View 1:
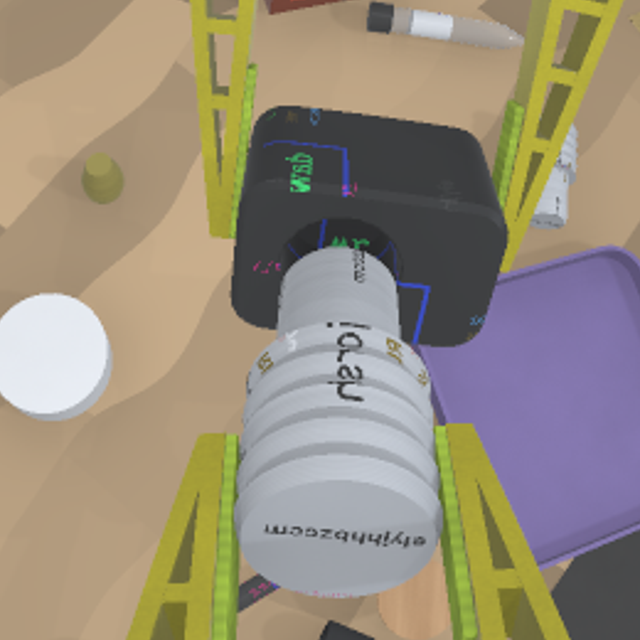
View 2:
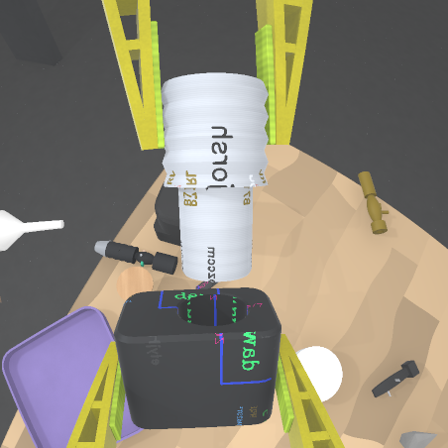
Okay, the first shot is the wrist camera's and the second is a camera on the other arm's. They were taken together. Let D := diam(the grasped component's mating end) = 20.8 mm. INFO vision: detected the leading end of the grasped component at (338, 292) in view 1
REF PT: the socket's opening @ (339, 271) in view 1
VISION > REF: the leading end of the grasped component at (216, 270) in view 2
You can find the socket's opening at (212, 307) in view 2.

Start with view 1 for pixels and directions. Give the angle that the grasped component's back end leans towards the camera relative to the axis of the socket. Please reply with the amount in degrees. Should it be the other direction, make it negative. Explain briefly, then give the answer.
If it were straight, the grasped component would be seen about 34° from end-on
It's seen about 37° from end-on
Its back end leans 37 - 34 = 3° away from the camera, so its leading end points towards the camera
Answer: -3
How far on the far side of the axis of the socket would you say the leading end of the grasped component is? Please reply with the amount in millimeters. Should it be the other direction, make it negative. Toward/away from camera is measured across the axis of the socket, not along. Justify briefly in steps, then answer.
View 1: leading end at (338, 292), socket at (339, 271)
View 2: leading end at (216, 270), socket at (212, 307)
Let g be the gap along the axis, d the offset away from view 1's camera, and s the offset to the right in view 1
s ≈ -0.3 mm
In view 1 it looks 3.8 mm out along the axis: 0.55 g + 0.84 d = 3.8
In view 2 it looks 11.1 mm out along the axis: 0.89 g + 0.44 d - 0.09 s = 11.1
Solving: g = 15.1 mm, d = -5.4 mm
Answer: -5.4
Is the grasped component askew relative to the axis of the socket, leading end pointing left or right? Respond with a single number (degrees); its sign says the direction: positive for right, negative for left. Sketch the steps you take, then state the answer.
Leading end at (338, 292)
50 mm back along its center line: (338, 512)
If it were straight, that would be at (341, 500)
The difference has a component of 3.6 px left
At about 7.24 px/mm, that's 3.6 / 7.24 = 0.5 mm
Its back end leans asin(0.5 / 50) = 1° that way, so its leading end points right
Answer: 1
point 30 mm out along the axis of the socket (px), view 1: (341, 367)
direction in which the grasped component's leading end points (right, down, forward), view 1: [-0.02, -0.75, 0.66]
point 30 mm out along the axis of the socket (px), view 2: (211, 218)
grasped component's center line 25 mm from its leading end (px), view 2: (215, 187)
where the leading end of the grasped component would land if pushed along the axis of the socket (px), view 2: (217, 314)
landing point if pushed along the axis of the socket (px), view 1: (338, 248)
